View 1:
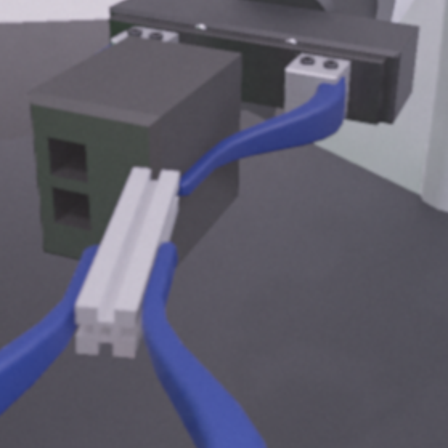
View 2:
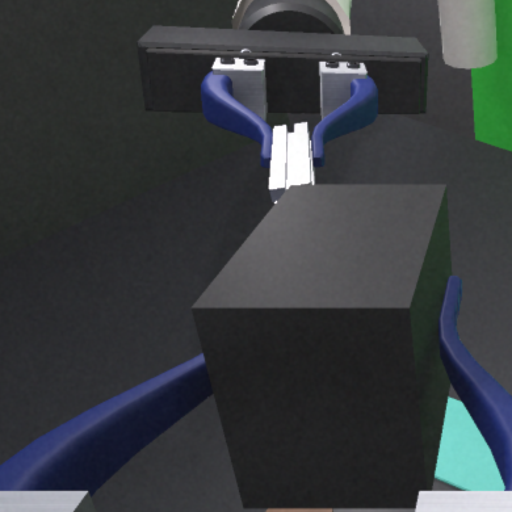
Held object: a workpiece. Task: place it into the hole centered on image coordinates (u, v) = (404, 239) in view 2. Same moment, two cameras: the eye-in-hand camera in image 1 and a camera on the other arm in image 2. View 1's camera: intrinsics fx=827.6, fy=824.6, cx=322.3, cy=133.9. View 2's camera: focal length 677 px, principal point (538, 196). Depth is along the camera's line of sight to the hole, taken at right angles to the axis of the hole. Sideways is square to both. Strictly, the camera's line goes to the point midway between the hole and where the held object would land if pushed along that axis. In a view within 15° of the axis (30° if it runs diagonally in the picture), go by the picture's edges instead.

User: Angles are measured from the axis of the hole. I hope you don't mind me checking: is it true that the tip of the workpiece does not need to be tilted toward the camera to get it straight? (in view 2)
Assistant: Yes

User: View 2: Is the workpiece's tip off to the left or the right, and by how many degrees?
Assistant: The right, 15°

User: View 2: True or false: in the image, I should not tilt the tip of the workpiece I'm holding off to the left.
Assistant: False

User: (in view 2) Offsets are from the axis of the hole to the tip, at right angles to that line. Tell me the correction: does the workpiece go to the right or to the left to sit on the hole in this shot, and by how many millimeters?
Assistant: To the right, 28.1 millimeters

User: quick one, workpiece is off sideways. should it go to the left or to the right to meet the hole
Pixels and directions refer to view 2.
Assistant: to the right
